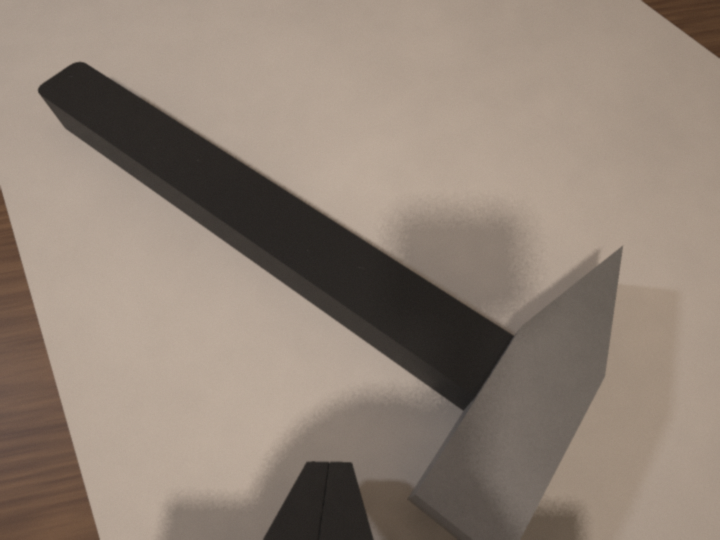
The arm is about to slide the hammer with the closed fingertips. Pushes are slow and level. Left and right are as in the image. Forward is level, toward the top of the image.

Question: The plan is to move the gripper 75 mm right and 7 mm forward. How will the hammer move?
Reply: It slides, and turns counterclockwise by about 45° (seen from above).
